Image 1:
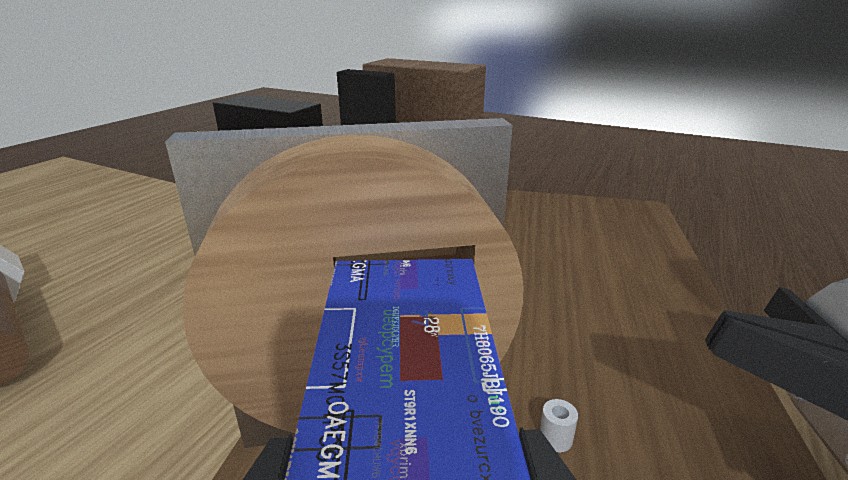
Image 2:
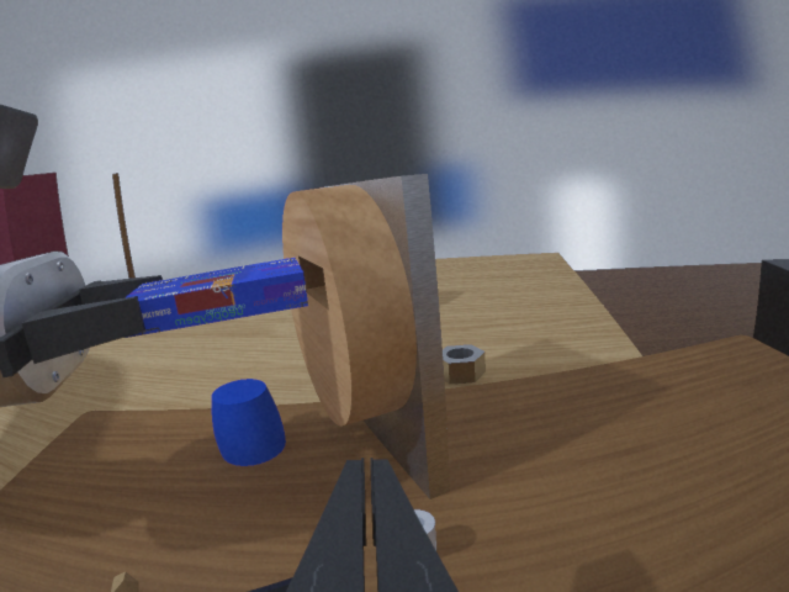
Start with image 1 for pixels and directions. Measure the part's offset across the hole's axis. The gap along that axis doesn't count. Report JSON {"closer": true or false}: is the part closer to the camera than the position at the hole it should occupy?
{"closer": true}

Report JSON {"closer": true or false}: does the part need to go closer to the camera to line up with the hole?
{"closer": false}

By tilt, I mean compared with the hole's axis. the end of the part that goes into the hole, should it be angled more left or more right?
left

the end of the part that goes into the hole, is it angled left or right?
right

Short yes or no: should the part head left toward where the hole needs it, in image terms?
No

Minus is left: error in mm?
-1 mm
